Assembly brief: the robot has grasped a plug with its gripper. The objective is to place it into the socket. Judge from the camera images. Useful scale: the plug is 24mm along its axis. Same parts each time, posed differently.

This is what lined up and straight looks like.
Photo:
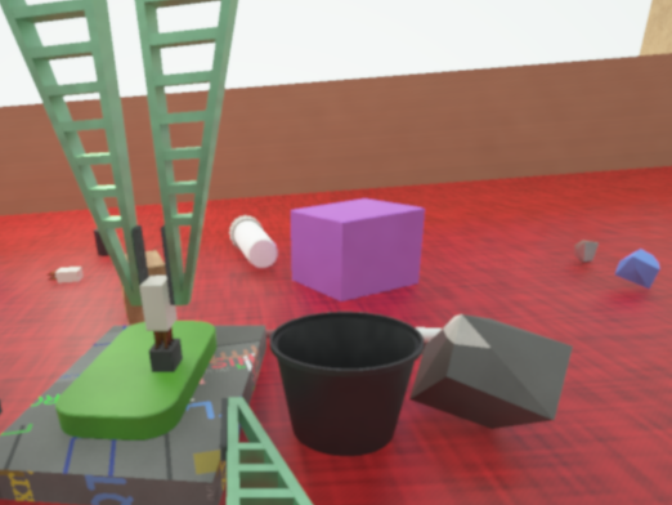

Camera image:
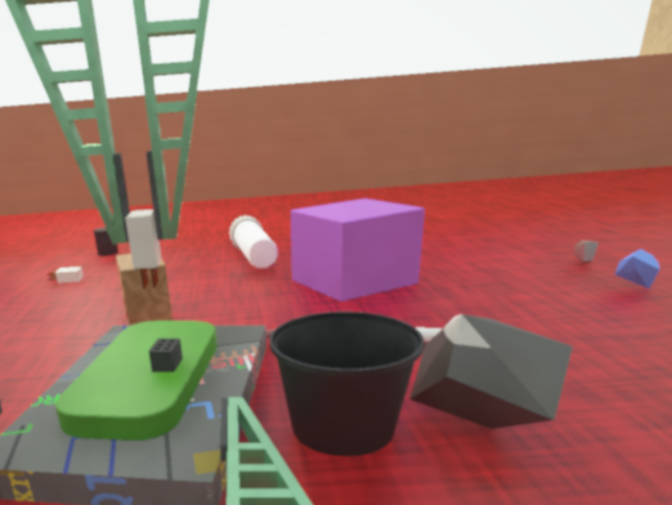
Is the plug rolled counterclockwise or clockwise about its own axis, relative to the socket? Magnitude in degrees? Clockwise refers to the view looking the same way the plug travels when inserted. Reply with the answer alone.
11.0° counterclockwise

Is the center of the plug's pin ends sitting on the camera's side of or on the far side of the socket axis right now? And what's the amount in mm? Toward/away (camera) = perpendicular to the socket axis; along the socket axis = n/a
2 mm to the camera's side

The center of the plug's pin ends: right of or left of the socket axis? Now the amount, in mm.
2 mm left

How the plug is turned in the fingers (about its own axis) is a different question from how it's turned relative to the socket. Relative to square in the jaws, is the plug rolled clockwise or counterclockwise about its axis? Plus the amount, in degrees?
2.5° clockwise

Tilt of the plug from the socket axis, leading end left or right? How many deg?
0.0°
